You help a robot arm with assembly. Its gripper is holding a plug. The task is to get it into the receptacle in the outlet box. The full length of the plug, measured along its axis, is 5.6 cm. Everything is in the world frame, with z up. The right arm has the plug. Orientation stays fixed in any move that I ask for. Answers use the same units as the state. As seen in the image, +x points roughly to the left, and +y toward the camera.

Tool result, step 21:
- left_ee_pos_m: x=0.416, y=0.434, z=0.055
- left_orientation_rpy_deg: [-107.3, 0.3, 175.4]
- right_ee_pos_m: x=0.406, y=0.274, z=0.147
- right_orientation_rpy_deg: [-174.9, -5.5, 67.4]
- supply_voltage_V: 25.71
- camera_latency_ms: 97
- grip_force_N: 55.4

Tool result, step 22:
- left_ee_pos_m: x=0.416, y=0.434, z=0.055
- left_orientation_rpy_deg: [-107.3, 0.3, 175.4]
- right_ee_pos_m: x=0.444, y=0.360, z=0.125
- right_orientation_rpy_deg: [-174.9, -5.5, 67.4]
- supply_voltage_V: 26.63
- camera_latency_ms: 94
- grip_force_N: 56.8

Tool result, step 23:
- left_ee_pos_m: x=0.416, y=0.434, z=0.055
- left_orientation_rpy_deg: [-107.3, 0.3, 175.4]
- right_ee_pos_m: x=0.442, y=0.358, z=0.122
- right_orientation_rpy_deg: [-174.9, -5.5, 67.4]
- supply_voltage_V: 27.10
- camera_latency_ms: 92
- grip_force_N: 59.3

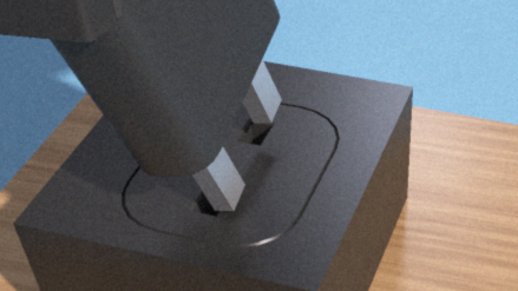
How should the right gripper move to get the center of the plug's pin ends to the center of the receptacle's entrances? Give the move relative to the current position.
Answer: x=0.004, y=-0.001, z=-0.003
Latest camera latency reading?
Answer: 92 ms
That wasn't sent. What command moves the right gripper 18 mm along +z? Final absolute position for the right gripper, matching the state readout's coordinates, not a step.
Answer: x=0.442, y=0.358, z=0.140
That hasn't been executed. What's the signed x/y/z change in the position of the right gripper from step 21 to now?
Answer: x=0.036, y=0.084, z=-0.025
